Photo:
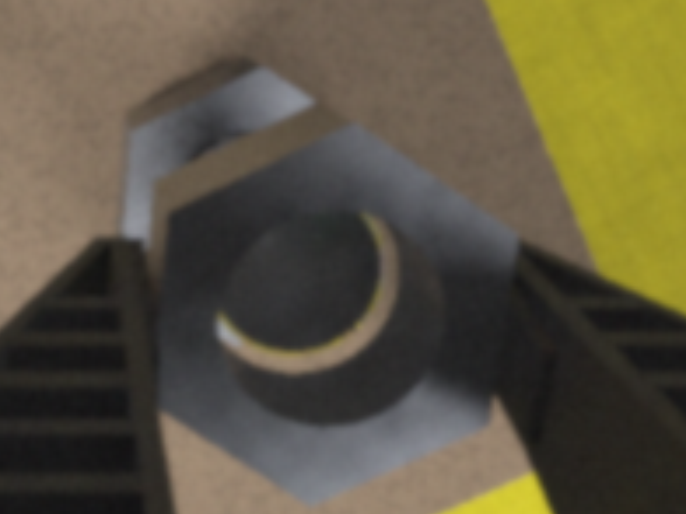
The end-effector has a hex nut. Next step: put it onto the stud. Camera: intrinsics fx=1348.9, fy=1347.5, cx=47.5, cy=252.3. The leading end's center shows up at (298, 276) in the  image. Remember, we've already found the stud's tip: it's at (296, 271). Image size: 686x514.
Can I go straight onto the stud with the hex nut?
Yes. It's lined up and straight, so slide it straight on.
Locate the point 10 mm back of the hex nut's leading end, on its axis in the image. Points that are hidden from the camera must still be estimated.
(317, 301)
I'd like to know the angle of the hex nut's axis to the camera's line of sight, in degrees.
17
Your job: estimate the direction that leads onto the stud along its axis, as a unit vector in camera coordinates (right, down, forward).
[0.00, -0.23, 0.97]
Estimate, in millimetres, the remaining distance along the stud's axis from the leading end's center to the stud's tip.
1.4 mm
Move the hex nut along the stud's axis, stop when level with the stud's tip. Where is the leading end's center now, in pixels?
(296, 273)
